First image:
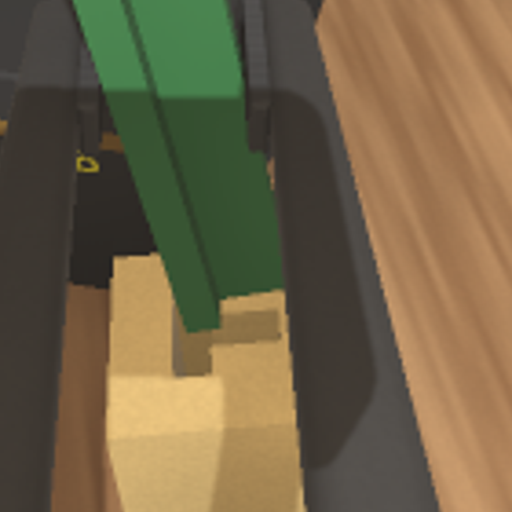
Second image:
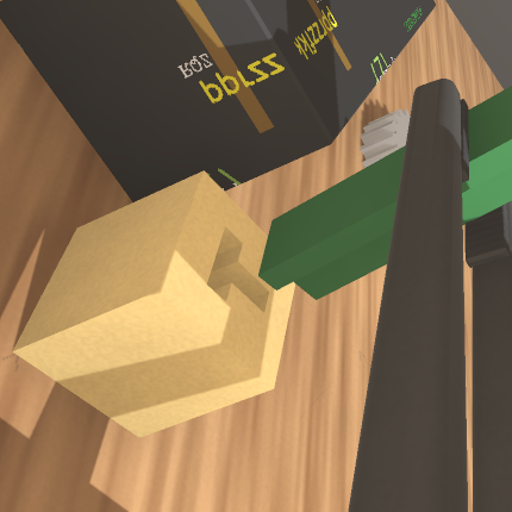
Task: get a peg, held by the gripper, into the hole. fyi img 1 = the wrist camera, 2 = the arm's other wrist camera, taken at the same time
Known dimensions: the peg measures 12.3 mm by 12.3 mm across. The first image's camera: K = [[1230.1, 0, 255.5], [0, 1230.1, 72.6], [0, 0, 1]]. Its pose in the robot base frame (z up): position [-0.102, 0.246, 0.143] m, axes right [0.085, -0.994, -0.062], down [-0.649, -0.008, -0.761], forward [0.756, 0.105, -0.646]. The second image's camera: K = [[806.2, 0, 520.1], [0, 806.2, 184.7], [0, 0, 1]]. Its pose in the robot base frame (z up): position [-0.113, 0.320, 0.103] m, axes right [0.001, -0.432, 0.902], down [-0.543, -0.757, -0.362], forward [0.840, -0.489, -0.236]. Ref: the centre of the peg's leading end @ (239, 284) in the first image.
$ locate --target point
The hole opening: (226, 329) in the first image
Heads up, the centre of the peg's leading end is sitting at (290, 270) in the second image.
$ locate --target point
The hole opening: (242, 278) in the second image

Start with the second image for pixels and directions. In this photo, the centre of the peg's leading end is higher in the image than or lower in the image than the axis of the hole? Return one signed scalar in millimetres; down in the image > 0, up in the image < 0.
1.6

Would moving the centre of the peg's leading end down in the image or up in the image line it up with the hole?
up

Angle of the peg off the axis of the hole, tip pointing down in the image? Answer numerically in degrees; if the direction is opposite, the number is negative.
5

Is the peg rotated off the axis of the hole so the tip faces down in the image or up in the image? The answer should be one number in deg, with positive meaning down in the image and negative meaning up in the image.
5

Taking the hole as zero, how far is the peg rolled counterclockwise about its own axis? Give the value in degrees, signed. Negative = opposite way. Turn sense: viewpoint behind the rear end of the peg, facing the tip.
0

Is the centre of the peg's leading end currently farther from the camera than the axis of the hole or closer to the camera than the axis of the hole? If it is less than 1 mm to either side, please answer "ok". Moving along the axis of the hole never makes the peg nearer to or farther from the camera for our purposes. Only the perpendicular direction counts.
farther

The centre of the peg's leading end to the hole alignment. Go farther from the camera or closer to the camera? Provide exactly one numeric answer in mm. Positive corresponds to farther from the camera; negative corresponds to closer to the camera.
-1.3

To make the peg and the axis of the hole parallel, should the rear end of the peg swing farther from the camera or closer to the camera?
farther
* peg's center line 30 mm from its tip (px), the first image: (183, 90)
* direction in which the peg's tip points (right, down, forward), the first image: [0.17, 0.75, 0.64]
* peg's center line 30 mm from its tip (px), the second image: (444, 188)
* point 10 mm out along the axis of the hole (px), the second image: (294, 257)
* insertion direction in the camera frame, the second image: [-0.90, 0.36, 0.24]
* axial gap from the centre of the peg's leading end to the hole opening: 7.7 mm
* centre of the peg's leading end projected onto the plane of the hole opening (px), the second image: (250, 286)
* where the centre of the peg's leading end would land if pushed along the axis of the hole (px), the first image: (243, 327)
